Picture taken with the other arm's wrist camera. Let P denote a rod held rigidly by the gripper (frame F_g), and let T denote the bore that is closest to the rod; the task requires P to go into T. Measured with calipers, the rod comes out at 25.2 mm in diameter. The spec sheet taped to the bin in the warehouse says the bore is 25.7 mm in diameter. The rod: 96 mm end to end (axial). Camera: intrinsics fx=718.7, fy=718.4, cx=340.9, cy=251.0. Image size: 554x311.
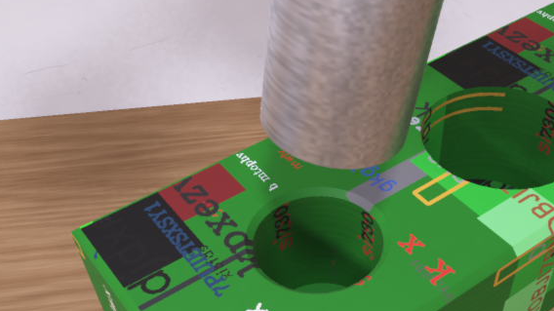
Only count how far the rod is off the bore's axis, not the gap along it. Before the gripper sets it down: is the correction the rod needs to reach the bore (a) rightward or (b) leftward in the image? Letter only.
b
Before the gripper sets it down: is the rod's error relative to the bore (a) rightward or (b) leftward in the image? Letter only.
a
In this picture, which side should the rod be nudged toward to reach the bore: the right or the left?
It should be nudged toward the left.
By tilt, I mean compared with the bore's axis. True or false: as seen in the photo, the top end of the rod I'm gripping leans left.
False
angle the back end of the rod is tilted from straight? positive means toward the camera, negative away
-2.5°
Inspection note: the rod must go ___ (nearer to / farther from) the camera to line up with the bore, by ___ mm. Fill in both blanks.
Nearer to, 2.4 mm
